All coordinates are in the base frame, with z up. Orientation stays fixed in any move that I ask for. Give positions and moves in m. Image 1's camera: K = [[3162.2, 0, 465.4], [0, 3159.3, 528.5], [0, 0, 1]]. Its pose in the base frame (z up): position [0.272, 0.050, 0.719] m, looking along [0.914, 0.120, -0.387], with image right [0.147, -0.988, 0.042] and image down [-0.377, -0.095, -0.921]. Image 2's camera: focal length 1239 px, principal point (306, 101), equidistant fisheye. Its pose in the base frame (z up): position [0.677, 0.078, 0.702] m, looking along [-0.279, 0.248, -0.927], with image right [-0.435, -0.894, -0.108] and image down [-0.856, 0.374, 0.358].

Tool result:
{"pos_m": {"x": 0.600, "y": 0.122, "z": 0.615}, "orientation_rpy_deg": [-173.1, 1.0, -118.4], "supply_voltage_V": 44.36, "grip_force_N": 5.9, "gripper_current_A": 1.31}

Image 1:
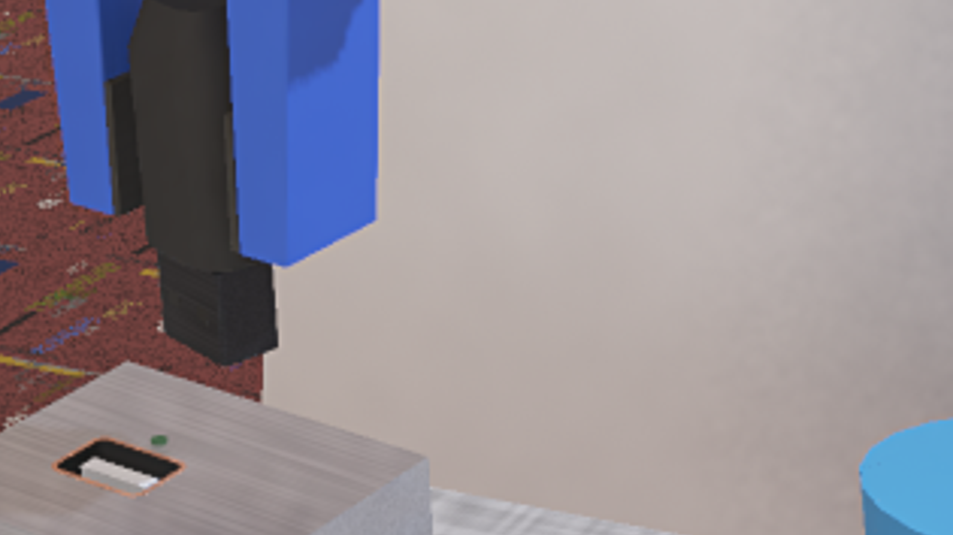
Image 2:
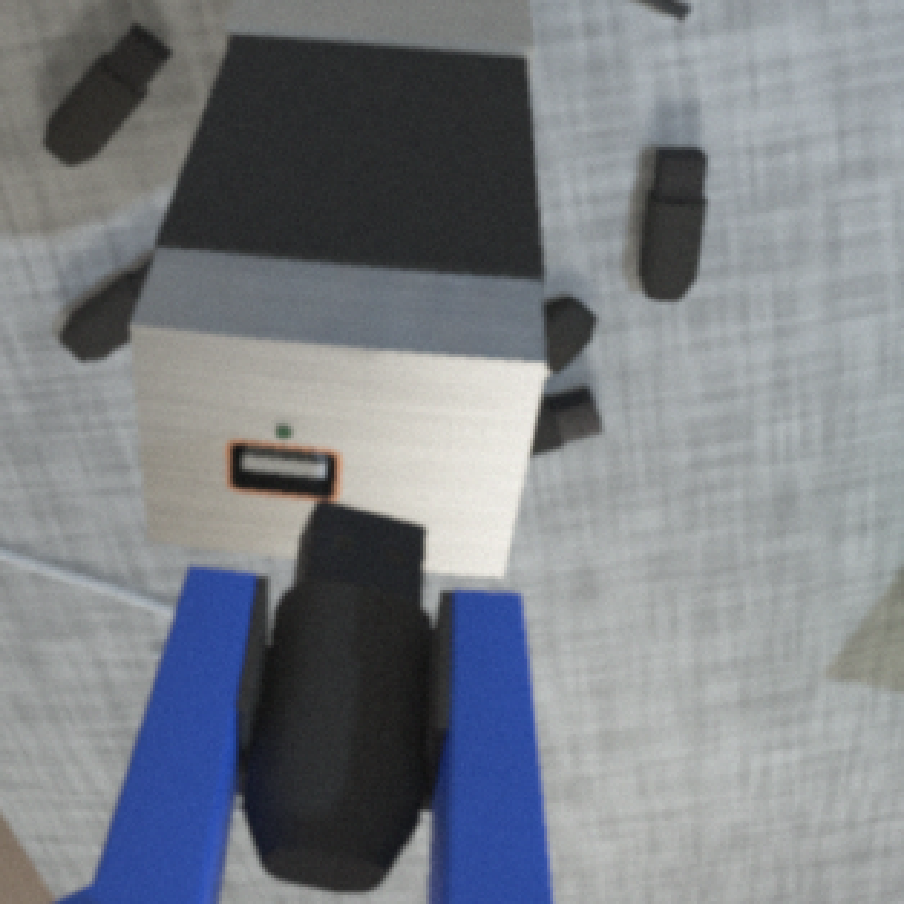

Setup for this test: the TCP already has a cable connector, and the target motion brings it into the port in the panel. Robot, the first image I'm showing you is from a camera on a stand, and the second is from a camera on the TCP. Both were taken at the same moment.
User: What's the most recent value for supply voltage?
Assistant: 44.36 V

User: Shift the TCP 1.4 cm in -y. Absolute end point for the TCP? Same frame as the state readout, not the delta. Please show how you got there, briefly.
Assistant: Now at {"x": 0.600, "y": 0.122, "z": 0.615}
Move by {"x": 0.000, "y": -0.014, "z": 0.000}
x: 0.600 + 0.000 = 0.600
y: 0.122 - 0.014 = 0.108
z: 0.615 + 0.000 = 0.615
So: {"x": 0.600, "y": 0.108, "z": 0.615}

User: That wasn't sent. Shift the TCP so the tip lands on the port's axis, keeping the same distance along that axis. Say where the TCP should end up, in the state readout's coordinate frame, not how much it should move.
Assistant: {"x": 0.598, "y": 0.135, "z": 0.614}
